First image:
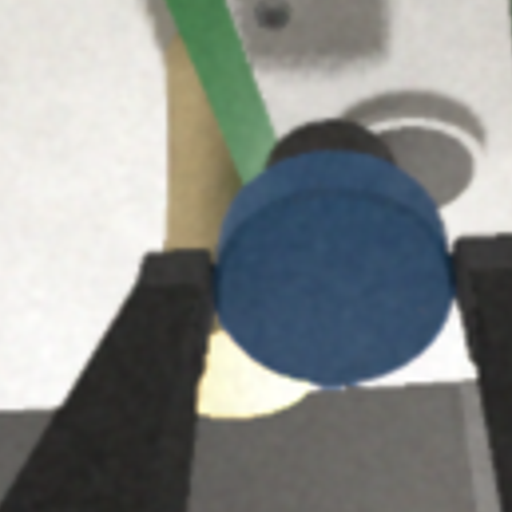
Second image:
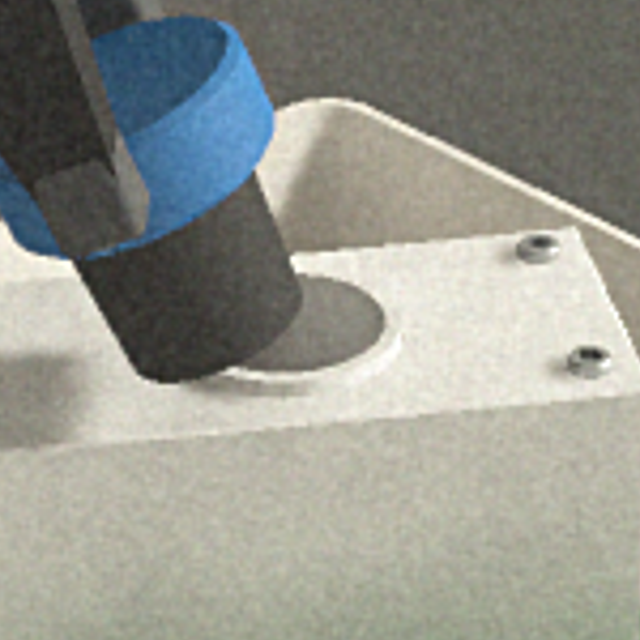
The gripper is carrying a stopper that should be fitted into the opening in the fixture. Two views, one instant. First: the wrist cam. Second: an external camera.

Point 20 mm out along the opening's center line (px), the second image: (282, 156)
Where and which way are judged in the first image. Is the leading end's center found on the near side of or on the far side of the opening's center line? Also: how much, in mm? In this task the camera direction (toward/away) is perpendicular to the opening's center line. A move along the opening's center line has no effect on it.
7.3 mm to the near side
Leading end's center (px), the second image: (216, 326)
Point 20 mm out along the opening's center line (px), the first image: (416, 282)
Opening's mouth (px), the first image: (405, 174)
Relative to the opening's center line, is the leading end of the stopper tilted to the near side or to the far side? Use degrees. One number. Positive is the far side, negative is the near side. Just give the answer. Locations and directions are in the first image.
21
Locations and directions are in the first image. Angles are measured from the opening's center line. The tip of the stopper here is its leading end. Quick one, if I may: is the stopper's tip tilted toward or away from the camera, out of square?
Away
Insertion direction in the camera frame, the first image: [-0.04, -0.75, 0.66]
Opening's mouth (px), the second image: (286, 322)
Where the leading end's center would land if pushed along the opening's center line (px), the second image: (218, 377)
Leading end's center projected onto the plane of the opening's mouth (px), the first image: (329, 147)
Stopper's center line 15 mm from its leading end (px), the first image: (332, 233)
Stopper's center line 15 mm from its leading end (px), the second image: (159, 208)
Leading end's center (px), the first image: (330, 179)
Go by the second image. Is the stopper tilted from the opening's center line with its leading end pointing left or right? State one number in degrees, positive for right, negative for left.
21
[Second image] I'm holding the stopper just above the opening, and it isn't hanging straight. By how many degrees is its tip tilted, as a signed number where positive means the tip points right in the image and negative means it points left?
21°
